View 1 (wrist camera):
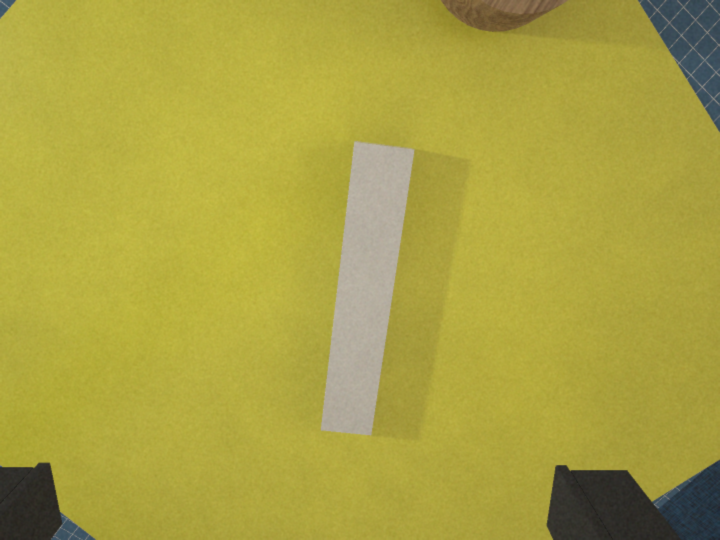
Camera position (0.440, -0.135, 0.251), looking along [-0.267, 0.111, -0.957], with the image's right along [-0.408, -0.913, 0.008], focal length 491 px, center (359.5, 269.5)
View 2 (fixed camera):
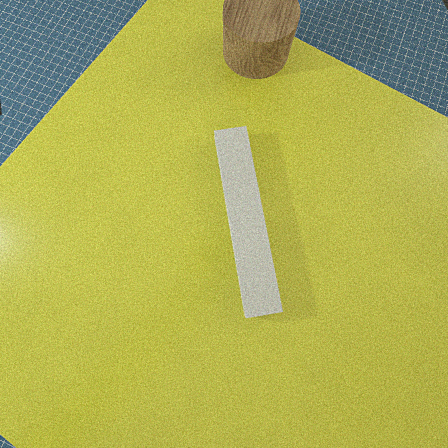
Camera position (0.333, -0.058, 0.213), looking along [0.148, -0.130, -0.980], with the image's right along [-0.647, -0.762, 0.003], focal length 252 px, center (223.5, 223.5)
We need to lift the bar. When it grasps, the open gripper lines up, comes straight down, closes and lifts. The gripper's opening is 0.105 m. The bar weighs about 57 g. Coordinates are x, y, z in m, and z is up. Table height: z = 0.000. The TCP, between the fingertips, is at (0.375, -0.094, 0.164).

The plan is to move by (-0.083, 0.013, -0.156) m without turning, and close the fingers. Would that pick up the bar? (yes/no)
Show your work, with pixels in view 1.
Open fingertips: (283, 411) and (468, 412)
Their height above the table: 0.007 m
Way in: clear.
The fingers overlap it by 0.007 m from their tips.
Width at the pads: 0.027 m
Once gripped, the pads press on it head-on.
Weight: about 57 g
Center of mass: (363, 297), 0.070 m horizontally from the middle of where it's gripped
The pads can hold that.
Answer: yes

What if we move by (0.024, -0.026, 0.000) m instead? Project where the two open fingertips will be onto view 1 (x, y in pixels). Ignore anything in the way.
(101, 351) and (641, 355)

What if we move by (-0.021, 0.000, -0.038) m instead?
(172, 454) and (523, 456)

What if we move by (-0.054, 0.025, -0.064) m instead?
(183, 500) and (465, 501)

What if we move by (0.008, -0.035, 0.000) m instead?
(185, 403) and (705, 406)

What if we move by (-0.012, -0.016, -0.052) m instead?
(218, 386) and (548, 388)
